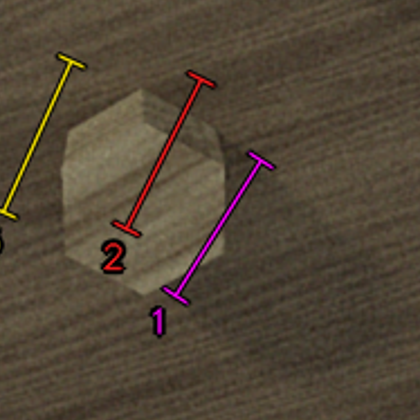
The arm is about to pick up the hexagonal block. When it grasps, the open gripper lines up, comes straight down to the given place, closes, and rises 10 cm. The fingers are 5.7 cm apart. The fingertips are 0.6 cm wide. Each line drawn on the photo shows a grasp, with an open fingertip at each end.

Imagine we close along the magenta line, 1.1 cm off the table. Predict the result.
It slips out as the fingers close.
